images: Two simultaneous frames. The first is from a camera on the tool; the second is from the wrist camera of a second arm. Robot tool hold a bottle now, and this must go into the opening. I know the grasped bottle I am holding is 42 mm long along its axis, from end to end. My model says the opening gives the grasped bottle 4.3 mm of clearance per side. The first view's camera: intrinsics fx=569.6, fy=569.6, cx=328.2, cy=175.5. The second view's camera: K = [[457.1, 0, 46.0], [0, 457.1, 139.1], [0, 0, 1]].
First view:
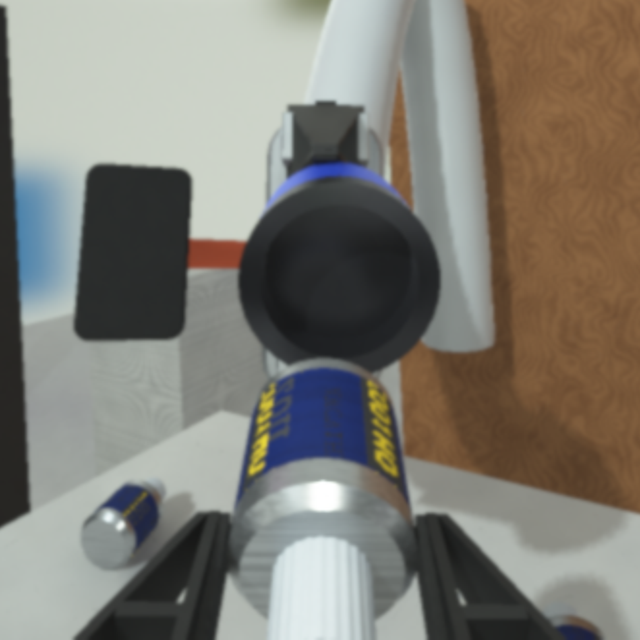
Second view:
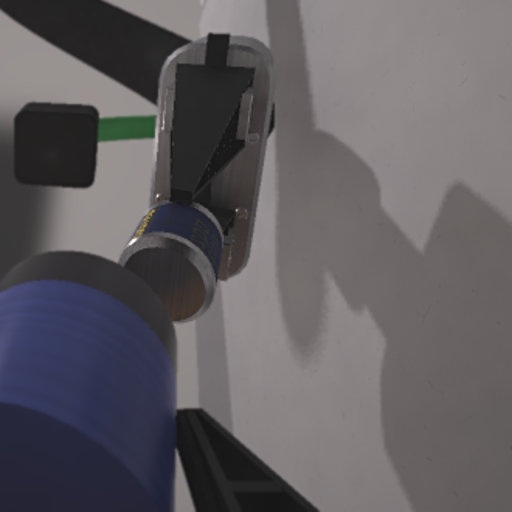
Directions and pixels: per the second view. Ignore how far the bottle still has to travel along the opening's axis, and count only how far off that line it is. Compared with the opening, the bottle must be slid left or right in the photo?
Left

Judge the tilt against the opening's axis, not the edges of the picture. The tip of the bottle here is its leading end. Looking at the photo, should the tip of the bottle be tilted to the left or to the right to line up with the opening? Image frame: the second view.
To the right.

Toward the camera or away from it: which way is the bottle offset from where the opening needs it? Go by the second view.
Toward
